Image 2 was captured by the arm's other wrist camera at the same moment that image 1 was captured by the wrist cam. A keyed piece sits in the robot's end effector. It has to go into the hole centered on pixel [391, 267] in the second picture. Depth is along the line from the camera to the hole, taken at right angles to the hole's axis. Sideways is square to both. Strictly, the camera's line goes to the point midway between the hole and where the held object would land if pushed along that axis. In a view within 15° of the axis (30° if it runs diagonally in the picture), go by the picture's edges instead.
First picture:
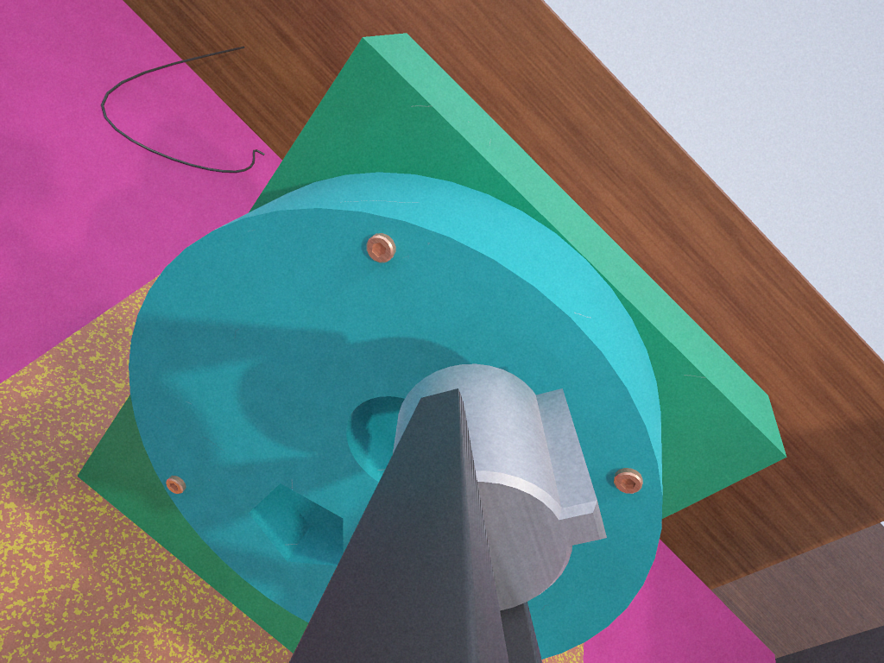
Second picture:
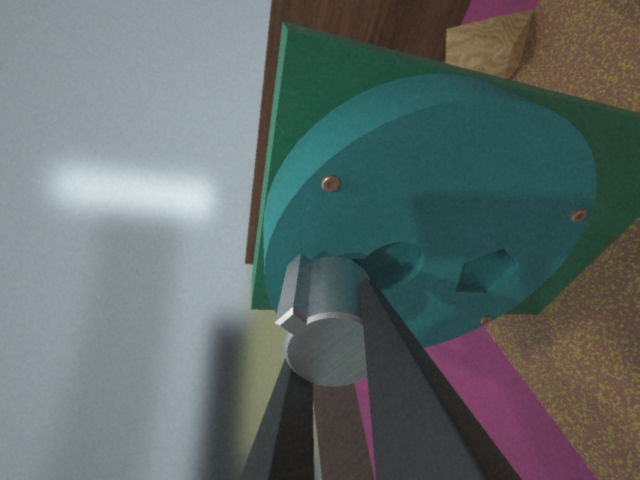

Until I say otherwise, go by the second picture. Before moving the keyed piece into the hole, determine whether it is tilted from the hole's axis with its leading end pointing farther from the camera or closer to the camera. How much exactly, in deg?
16° farther
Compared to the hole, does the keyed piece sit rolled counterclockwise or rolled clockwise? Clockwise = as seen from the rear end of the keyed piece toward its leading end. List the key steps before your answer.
Across its leading end, its midline runs from [308, 308] to [357, 266]
Matched to the hole, that would run from [324, 315] to [340, 258]
So it's rolled about 32° clockwise
Answer: Clockwise
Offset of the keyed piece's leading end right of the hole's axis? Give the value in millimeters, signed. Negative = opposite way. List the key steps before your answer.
Leading end at [332, 288], hole at [391, 267]
Gap along the axis ≈ 16.8 mm
Pushed straight in, it lands at [325, 261]
Its miss has a component of 59.9 px left
Scale that way ≈ 2.05 px/mm
Offset = 59.9 / 2.05 = 29.2 mm
Answer: -29.2
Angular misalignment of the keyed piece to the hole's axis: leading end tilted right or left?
Right
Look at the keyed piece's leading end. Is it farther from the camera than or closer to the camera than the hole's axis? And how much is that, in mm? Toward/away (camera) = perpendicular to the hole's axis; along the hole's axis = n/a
19.5 mm closer
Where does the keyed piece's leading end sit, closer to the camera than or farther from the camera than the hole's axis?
Closer
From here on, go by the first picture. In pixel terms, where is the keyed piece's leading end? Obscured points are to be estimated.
[470, 424]
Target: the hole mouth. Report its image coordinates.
[401, 447]
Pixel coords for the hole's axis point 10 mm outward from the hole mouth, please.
[388, 470]
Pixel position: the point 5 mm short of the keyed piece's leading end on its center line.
[471, 438]
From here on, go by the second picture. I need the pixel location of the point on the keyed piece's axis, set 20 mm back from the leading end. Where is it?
[333, 319]
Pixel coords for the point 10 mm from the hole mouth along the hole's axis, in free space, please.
[398, 282]
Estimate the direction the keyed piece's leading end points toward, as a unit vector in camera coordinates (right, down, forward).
[0.02, -0.45, 0.89]
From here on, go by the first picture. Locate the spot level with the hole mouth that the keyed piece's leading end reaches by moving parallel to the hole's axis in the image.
[488, 385]
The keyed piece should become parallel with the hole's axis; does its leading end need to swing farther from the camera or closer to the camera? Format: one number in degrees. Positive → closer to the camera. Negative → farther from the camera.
8
